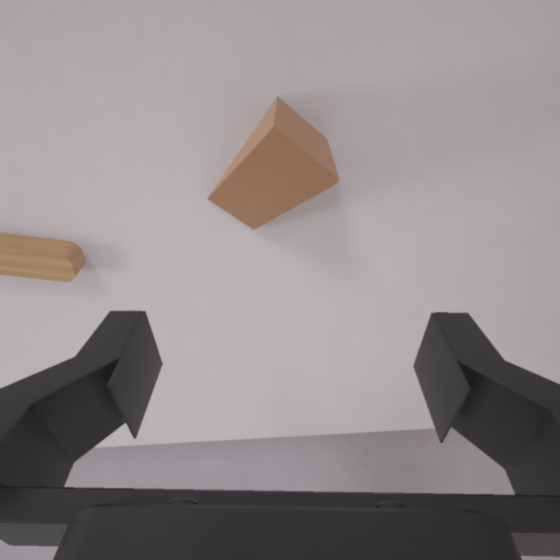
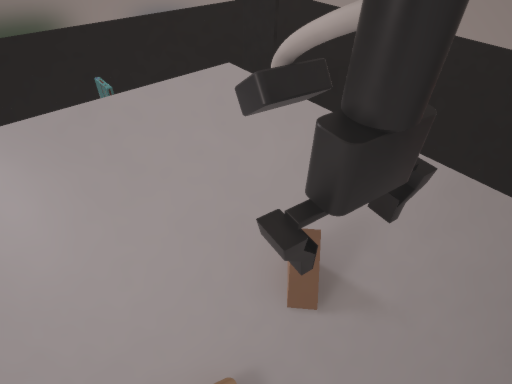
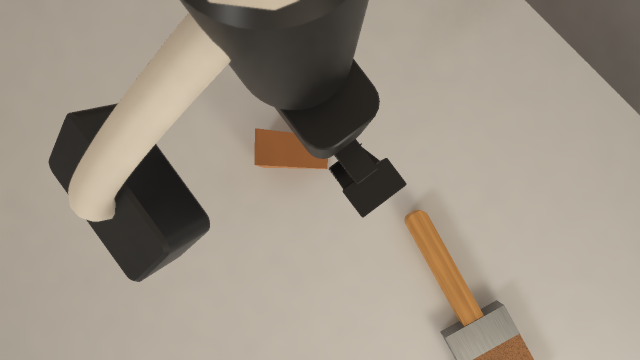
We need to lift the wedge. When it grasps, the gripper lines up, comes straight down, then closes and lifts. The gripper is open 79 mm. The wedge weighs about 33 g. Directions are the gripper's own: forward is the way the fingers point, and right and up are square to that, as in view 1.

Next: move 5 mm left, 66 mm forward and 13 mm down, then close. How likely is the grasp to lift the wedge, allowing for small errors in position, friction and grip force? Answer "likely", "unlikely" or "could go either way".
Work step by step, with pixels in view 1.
Open fingertips: [192, 254] and [361, 255]
Their height above the table: 17 mm
Way in: clear.
Between the pads: nothing. They close 7 mm to the side of it.
Answer: unlikely
